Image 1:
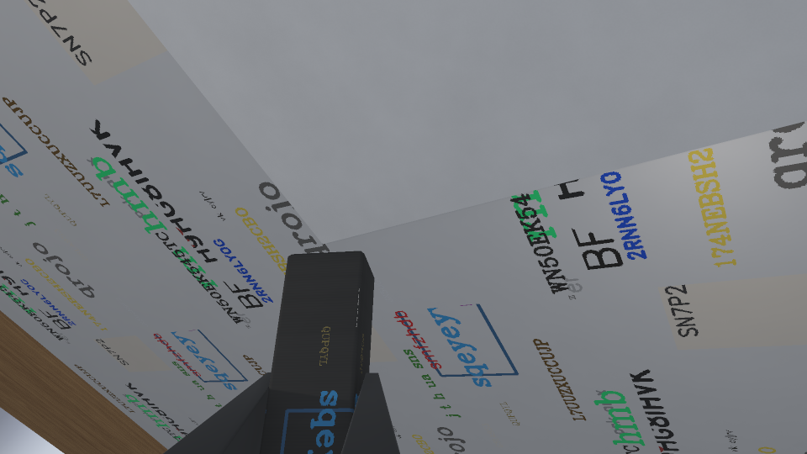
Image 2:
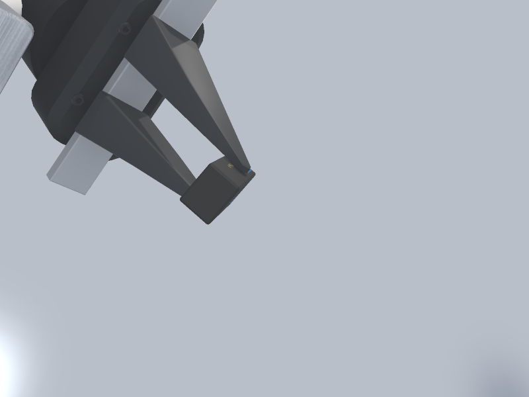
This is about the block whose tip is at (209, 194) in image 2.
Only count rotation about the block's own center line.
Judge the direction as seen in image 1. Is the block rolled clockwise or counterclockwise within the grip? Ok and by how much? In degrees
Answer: 5° counterclockwise
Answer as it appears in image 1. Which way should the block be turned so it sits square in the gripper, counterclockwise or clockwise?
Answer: clockwise
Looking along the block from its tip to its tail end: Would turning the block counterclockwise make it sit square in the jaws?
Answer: yes
